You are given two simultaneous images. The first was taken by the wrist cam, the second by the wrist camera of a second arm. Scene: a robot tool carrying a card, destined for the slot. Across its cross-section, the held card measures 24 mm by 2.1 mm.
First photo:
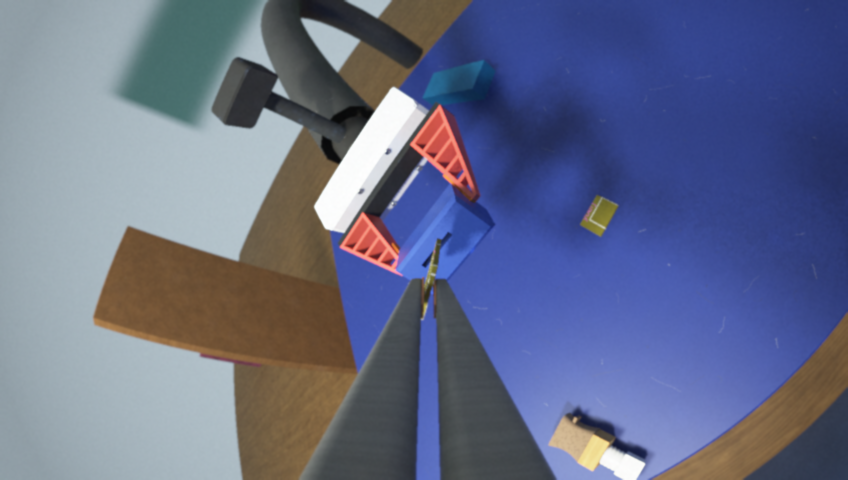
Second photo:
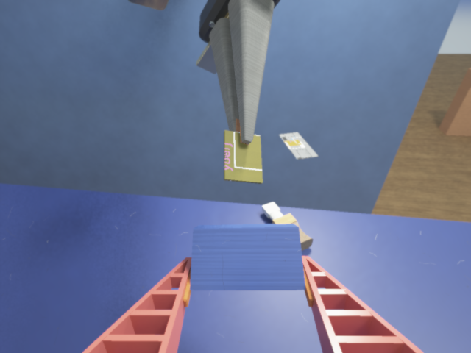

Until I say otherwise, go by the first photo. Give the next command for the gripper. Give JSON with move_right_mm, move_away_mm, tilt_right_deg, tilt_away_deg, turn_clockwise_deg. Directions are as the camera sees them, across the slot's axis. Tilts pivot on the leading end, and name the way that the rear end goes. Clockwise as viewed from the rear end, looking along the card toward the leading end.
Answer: {"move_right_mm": 2.1, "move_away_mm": 5.6, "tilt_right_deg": 4, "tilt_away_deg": 3, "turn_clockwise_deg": 23}
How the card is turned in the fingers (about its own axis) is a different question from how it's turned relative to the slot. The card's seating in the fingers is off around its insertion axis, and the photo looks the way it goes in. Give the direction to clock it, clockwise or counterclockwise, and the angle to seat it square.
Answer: counterclockwise, 13°
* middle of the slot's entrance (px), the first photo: [436, 250]
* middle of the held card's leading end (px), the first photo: [432, 261]
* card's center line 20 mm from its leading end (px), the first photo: [430, 280]
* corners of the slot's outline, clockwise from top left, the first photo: [448, 231], [452, 234], [425, 268], [421, 265]
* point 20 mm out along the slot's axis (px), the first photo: [437, 266]
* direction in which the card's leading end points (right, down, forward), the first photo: [0.07, -0.31, 0.95]
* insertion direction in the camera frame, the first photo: [0.00, -0.37, 0.93]
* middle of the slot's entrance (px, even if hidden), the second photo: [250, 228]
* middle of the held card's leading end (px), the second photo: [243, 181]
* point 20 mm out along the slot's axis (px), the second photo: [249, 195]
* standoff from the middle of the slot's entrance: 26.5 mm
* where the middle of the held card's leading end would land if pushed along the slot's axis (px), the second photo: [244, 225]
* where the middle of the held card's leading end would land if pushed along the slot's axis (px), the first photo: [432, 240]
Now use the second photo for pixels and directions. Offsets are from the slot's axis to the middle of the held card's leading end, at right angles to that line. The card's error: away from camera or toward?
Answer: Toward the camera.
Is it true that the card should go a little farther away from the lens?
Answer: Yes
